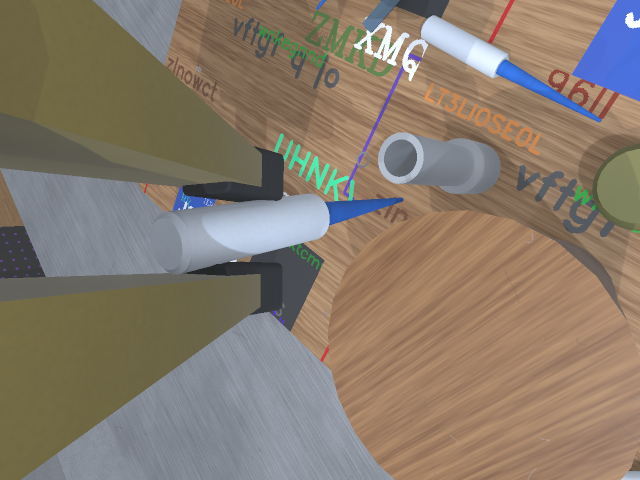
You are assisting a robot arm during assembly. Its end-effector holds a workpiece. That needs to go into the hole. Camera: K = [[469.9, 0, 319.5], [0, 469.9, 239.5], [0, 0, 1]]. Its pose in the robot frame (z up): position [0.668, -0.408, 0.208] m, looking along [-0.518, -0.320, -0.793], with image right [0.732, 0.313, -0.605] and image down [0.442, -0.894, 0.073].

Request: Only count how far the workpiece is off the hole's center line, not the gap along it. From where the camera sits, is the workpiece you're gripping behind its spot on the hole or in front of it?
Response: In front

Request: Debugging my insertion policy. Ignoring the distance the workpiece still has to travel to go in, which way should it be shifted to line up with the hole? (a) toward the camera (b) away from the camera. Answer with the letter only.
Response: b

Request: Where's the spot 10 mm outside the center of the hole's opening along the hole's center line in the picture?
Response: (384, 156)

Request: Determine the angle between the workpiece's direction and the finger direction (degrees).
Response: 11

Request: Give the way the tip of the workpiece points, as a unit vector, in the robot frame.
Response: [-0.03, 0.08, -1.00]

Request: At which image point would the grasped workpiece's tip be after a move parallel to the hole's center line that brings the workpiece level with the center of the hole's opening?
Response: (412, 199)

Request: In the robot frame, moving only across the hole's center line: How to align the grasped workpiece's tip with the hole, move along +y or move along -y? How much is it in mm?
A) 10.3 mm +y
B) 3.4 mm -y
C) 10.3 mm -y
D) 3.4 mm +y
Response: A

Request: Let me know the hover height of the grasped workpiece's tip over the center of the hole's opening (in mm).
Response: 7.8

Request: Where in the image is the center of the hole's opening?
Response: (400, 158)

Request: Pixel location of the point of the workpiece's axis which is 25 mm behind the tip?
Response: (357, 207)

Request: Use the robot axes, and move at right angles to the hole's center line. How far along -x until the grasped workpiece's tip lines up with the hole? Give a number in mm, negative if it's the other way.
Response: +9.6

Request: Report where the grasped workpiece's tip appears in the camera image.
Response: (401, 199)

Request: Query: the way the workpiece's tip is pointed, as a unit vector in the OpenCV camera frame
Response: [0.60, -0.16, 0.78]

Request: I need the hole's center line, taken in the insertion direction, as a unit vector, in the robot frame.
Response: [0.00, 0.00, -1.00]

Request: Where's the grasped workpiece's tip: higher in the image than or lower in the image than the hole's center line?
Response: lower

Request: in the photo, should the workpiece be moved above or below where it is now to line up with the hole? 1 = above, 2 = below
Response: 1
